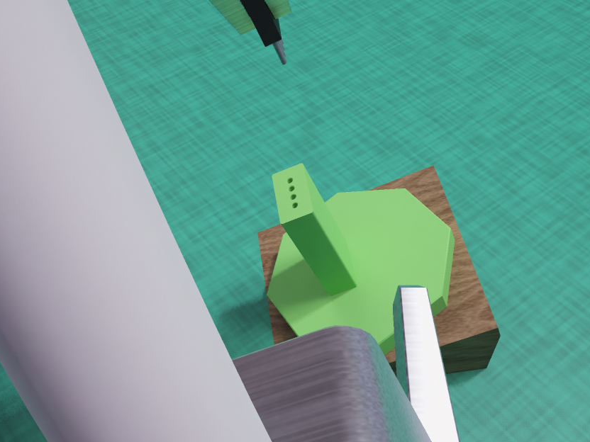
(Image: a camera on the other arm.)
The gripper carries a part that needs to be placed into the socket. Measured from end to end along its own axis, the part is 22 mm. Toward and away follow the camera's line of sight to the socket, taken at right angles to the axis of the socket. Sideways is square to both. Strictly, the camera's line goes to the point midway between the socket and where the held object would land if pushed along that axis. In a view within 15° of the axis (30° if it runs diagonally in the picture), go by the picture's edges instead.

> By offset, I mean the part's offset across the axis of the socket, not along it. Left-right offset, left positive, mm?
-16.5 mm

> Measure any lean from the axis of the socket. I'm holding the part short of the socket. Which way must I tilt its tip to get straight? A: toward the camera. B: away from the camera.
B

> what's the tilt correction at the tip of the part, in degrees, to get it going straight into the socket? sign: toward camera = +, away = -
-8.5°

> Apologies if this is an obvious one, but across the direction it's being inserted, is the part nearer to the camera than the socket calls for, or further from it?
further

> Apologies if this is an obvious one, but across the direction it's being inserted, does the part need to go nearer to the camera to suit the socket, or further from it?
nearer
